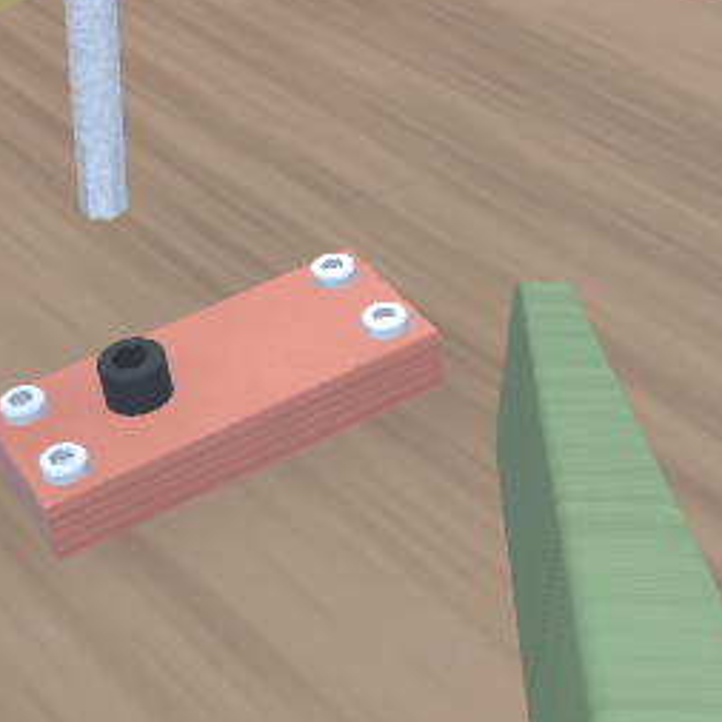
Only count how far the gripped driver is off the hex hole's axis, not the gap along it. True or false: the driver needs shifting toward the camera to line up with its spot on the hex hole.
False
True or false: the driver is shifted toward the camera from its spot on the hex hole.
True
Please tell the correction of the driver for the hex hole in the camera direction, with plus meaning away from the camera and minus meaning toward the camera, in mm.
+31 mm
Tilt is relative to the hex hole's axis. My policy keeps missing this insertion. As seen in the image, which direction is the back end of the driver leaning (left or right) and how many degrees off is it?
Right, 8 degrees
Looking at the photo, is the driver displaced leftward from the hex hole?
No
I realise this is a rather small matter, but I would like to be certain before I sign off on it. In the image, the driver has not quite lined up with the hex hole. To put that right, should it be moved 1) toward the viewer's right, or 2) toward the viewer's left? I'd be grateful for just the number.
2
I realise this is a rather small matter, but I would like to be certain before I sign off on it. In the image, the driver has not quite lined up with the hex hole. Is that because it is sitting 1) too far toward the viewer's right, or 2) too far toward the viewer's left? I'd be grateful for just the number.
1
